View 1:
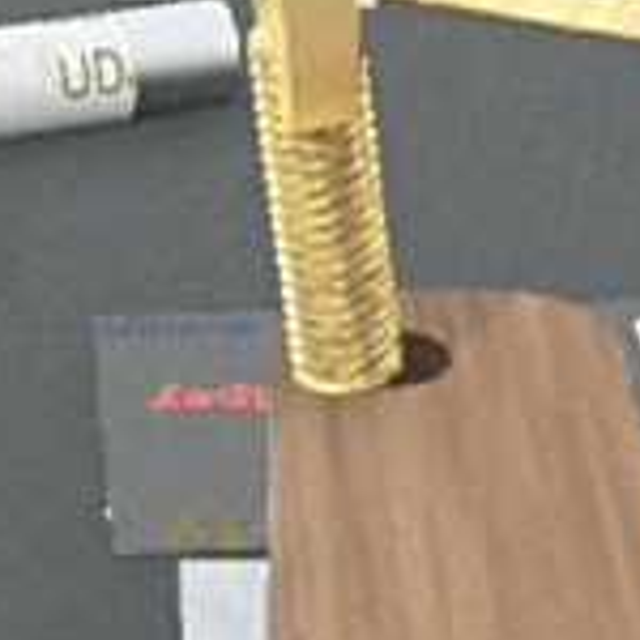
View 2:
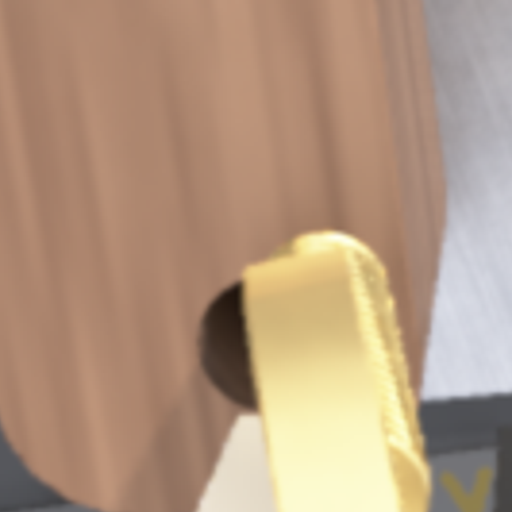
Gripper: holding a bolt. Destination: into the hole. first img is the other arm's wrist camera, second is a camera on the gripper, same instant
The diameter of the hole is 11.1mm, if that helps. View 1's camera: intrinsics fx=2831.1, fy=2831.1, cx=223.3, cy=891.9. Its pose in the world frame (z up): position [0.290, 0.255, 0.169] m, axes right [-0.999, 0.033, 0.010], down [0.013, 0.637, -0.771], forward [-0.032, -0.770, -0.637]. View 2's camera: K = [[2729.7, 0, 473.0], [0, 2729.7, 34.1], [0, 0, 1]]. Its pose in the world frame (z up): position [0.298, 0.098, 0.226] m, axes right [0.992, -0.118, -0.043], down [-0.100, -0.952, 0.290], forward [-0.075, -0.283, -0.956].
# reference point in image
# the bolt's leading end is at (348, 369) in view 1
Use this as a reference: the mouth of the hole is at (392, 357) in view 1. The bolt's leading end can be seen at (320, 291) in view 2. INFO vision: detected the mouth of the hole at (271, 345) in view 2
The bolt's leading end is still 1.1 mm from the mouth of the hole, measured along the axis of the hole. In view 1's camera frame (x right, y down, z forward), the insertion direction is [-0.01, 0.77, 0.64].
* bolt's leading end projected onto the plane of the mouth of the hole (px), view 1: (348, 380)
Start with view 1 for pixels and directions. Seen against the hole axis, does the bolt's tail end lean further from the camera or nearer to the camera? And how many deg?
further, 2°
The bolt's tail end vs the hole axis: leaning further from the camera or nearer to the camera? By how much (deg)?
further, 2°
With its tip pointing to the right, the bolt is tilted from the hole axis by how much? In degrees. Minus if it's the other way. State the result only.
9
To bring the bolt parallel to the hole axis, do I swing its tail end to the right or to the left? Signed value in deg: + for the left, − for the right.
-9
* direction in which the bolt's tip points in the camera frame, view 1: [0.15, 0.79, 0.60]
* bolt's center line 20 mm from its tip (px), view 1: (321, 164)
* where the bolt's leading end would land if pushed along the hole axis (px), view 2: (322, 286)
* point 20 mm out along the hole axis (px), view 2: (237, 463)
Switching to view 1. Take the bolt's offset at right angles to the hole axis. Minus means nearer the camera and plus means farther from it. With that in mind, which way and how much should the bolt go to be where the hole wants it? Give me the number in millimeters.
+5 mm
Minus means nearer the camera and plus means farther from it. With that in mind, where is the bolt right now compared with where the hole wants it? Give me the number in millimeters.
-5 mm
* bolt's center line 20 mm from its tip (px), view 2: (340, 413)
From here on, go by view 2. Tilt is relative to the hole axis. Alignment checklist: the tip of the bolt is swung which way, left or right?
left
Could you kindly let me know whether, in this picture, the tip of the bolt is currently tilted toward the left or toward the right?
The tip is tilted toward the left.
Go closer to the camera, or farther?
Farther.
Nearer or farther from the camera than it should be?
nearer
